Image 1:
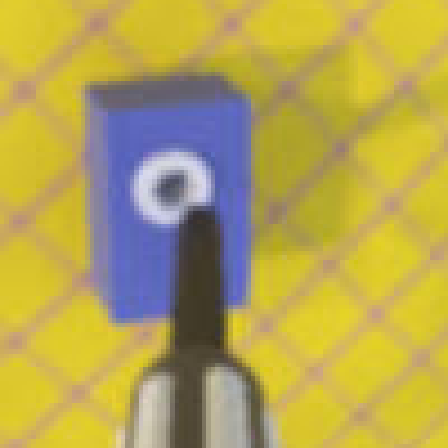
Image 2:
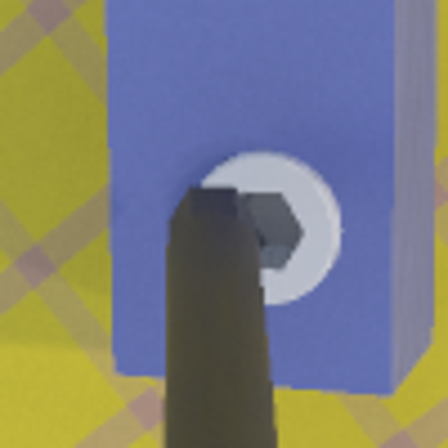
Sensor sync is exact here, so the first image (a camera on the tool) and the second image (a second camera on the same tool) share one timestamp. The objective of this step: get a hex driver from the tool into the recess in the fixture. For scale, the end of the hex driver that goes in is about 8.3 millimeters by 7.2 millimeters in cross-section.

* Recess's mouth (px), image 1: (174, 189)
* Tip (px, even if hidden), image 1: (199, 221)
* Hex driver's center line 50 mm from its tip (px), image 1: (198, 327)
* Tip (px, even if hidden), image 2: (212, 221)
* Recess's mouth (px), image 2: (261, 230)
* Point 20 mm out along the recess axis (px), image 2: (199, 281)
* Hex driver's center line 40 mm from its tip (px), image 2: (218, 384)
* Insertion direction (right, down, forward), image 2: [0.30, -0.26, 0.92]
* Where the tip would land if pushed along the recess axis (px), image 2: (240, 199)
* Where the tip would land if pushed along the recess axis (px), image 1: (184, 203)
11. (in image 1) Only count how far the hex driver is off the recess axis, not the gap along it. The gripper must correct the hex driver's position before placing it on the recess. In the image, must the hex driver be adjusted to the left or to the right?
To the left
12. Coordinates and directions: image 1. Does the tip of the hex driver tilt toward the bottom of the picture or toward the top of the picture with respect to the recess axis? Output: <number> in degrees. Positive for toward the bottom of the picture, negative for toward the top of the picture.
5
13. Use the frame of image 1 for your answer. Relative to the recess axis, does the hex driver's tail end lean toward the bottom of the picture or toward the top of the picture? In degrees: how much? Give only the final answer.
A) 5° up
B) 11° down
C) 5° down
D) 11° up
A
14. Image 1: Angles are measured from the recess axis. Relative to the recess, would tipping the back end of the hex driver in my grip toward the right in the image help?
Yes
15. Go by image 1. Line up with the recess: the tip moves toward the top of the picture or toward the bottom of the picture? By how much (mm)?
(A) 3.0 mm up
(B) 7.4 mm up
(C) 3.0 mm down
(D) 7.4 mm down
A
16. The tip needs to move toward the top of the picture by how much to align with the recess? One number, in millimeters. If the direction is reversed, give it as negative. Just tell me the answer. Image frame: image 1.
3.0
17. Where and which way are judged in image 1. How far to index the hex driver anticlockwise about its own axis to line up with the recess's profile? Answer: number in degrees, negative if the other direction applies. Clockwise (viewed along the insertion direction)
2
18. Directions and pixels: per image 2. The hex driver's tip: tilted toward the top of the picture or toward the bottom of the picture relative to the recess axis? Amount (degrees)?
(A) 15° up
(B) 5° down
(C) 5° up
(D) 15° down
C
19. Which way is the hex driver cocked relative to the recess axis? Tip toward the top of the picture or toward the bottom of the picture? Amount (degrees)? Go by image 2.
Up, 5°
